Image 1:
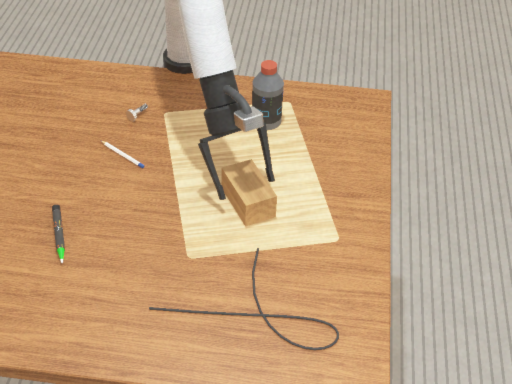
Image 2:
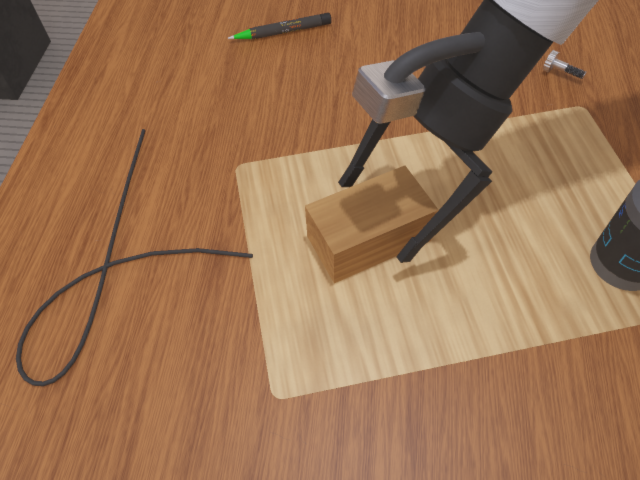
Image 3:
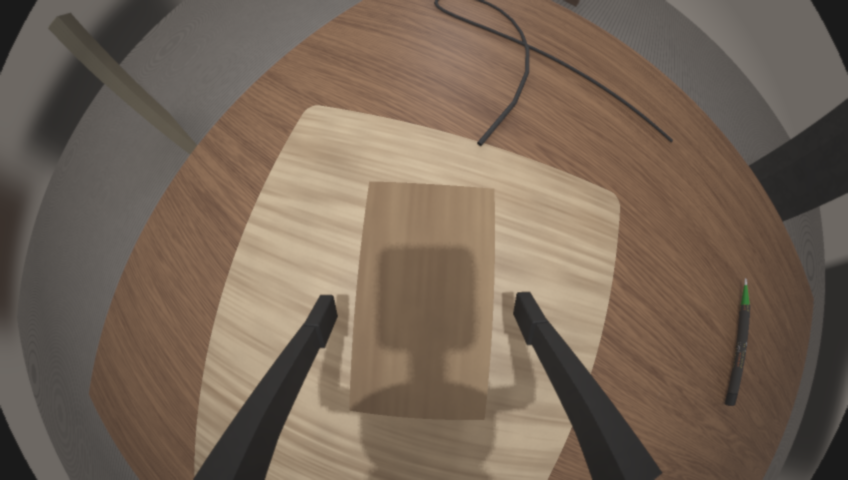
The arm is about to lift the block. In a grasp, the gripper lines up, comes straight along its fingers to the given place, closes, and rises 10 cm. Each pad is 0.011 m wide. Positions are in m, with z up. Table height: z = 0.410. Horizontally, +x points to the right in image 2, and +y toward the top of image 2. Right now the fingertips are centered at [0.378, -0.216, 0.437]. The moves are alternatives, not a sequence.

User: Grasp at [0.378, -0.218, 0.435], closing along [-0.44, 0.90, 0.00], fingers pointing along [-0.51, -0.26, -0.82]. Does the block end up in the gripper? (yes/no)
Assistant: yes

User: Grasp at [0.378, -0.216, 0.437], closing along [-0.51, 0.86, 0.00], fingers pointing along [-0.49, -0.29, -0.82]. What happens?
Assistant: It's held firmly, and lifts cleanly.

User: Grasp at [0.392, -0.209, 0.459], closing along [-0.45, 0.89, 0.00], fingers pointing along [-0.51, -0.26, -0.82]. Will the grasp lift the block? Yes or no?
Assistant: Yes

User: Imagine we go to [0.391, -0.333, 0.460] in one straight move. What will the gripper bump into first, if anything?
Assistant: The block

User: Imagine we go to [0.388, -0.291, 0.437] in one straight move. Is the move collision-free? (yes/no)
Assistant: no

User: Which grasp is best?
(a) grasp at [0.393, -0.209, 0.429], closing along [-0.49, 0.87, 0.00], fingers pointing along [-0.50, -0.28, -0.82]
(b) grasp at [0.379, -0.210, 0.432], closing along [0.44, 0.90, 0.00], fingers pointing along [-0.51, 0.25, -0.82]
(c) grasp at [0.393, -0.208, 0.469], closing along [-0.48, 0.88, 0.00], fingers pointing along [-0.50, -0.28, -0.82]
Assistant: (a)

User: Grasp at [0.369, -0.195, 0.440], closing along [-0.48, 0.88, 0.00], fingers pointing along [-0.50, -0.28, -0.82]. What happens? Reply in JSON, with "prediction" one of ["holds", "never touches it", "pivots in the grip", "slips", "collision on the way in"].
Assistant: {"prediction": "collision on the way in"}

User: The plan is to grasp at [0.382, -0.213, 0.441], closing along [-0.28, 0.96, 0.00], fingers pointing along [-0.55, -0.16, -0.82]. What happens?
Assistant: It's held firmly, and lifts cleanly.

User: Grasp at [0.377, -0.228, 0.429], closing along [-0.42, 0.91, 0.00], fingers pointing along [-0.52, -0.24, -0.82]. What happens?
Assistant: It's held firmly, and lifts cleanly.

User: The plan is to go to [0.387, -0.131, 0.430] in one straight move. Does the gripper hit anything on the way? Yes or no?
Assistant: Yes
